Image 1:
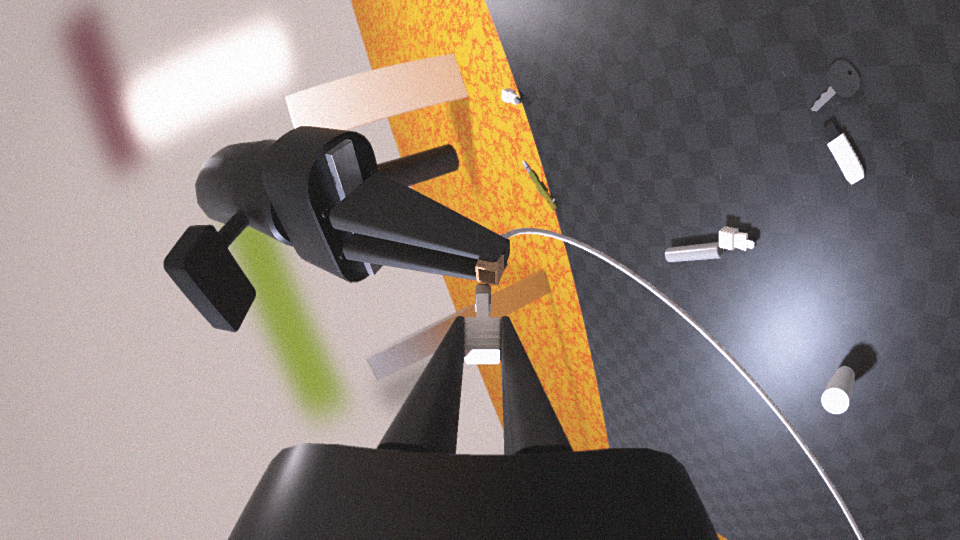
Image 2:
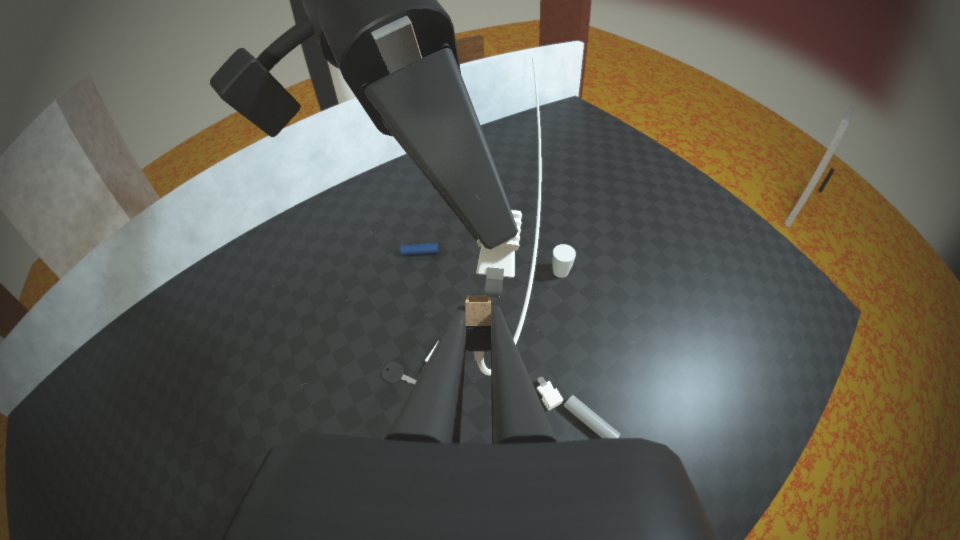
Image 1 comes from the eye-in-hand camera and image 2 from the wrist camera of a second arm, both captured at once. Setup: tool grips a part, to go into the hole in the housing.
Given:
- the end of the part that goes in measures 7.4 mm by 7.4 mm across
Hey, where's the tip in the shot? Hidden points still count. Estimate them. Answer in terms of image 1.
[483, 286]
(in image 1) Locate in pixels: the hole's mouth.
[486, 276]
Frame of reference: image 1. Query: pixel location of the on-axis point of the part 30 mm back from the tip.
[482, 340]
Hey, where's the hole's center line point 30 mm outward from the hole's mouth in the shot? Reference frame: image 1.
[466, 325]
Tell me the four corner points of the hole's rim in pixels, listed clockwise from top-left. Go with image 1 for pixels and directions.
[478, 268], [494, 272], [495, 283], [479, 280]
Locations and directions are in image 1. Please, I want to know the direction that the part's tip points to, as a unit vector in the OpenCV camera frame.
[0.00, -0.80, 0.59]
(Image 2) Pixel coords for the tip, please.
[492, 297]
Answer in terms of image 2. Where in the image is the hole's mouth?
[478, 299]
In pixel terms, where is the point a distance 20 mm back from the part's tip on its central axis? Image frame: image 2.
[497, 252]
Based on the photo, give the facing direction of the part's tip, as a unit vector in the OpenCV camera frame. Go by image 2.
[-0.10, 0.99, -0.09]
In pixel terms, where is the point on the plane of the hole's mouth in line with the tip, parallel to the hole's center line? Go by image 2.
[492, 300]
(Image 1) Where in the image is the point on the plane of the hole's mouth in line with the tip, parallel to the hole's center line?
[484, 284]
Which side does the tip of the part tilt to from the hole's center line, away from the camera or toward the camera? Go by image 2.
Toward
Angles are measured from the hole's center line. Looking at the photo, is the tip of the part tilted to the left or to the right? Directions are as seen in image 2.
To the left.
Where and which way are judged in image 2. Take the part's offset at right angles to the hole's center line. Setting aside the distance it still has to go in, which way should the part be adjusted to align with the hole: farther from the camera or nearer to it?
Farther
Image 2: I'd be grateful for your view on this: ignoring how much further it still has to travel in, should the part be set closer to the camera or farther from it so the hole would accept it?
farther
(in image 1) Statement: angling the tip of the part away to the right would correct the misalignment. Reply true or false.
true
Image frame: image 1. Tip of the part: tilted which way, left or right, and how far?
18° to the left
